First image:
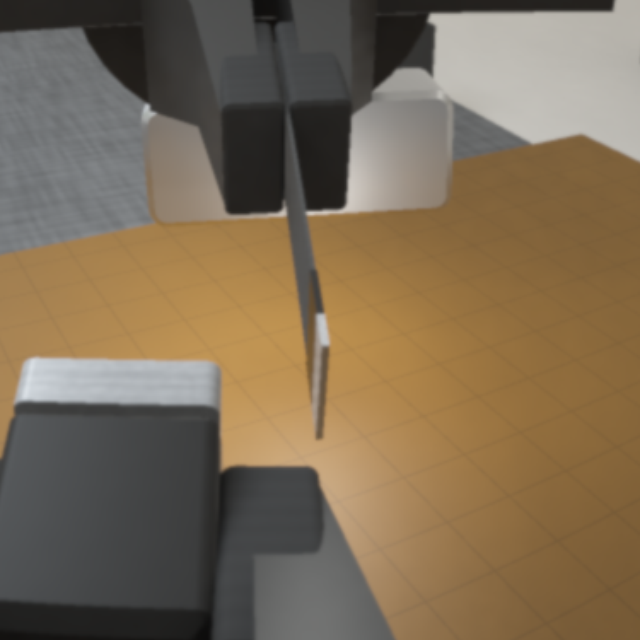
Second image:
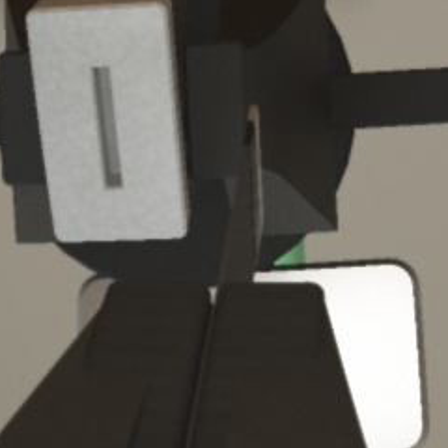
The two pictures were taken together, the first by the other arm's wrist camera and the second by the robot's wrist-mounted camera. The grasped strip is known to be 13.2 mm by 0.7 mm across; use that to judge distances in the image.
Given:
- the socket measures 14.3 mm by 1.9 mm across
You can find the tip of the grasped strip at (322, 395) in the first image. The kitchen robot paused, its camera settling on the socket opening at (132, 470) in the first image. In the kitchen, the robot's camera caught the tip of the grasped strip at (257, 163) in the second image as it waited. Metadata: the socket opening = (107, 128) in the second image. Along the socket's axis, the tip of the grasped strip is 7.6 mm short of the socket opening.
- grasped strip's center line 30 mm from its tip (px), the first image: (292, 196)
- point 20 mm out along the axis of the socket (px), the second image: (76, 203)

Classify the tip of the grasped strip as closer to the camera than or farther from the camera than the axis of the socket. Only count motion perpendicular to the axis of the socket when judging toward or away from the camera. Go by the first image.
closer

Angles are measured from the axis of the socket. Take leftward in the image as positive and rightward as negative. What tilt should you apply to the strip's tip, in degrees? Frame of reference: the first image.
3.2°

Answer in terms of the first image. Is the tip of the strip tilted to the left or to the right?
The tip is tilted to the right.

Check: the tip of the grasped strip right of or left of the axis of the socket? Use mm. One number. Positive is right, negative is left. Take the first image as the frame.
+16.8
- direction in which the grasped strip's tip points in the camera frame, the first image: [0.02, 0.60, -0.80]
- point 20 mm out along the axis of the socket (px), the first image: (149, 318)
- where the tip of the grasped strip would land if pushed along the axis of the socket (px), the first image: (327, 458)

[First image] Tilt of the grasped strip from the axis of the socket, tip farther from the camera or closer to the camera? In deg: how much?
farther, 2.4°
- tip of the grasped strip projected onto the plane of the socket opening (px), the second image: (258, 137)
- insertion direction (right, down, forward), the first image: [-0.04, 0.57, -0.82]

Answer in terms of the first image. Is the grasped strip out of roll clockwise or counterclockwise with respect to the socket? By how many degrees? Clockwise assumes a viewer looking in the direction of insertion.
clockwise, 1.2°
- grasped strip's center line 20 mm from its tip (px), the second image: (241, 260)
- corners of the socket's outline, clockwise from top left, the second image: (92, 67), (108, 67), (122, 187), (106, 187)
